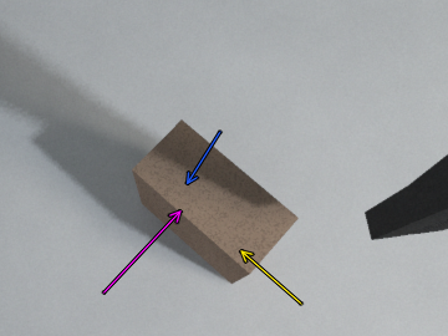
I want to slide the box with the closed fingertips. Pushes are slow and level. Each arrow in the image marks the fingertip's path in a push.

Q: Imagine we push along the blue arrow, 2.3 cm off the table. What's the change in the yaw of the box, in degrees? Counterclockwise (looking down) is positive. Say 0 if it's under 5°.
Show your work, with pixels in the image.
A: The push goes from [220, 131] to [187, 183].
In the image, it goes mostly down.
The center of mass is at [209, 209].
The push's line passes left of the center of mass.
Pushing down, left of the center of mass, turns it counterclockwise.
Answer: 32
